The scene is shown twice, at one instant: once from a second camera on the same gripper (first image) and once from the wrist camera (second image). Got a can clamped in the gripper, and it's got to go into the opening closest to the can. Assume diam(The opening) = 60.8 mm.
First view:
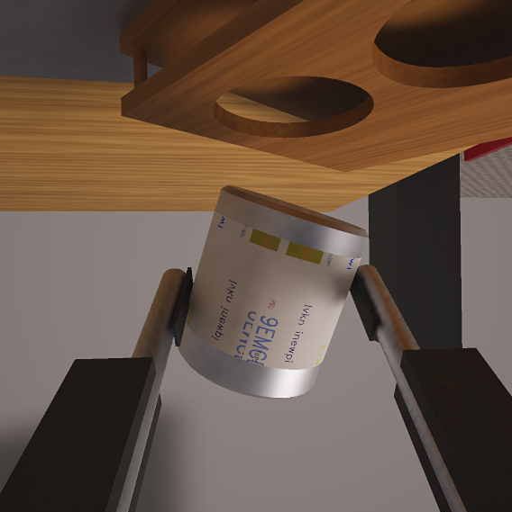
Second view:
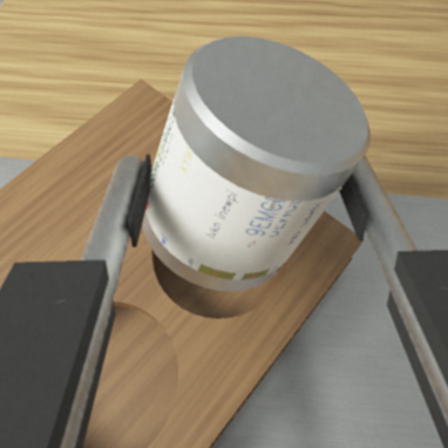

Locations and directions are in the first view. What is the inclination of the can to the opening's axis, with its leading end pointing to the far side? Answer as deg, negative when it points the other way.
-10
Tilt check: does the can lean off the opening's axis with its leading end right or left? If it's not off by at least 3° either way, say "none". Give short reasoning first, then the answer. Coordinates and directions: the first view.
Leading end at (296, 207)
50 mm back along its center line: (256, 327)
If it were straight, that would be at (299, 340)
The difference has a component of 43.1 px left
At about 2.58 px/mm, that's 43.1 / 2.58 = 16.7 mm
Its back end leans asin(16.7 / 50) = 20° that way, so its leading end points right
Answer: Right
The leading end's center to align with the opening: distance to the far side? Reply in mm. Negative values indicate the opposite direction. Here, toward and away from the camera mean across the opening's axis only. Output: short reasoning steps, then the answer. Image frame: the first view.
The first view: leading end at (296, 207), opening at (292, 113)
The second view: leading end at (217, 223), opening at (220, 248)
Let g be the gap along the axis, d the offset away from the first view's camera, and s the offset to the right in the first view
s ≈ 0.9 mm
In the first view it looks 33.0 mm out along the axis: 0.94 g + 0.35 d = 33.0
In the second view it looks 9.5 mm out along the axis: 0.36 g + 0.93 d - 0.05 s = 9.5
Solving: g = 36.6 mm, d = -3.9 mm
Answer: 3.9
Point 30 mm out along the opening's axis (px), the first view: (293, 191)
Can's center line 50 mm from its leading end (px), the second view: (264, 129)
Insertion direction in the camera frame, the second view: [-0.03, 0.53, 0.85]
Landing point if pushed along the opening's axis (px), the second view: (219, 257)
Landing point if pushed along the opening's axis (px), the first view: (294, 108)
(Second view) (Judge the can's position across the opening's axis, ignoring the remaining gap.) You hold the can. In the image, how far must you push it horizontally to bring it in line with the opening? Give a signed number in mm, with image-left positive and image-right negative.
-0.7 mm
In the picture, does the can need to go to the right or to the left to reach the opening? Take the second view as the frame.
It needs to go to the right.
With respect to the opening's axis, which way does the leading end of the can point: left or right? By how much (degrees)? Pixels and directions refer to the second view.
Left, 19°
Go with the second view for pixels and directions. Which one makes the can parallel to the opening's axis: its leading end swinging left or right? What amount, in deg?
Right, 19°
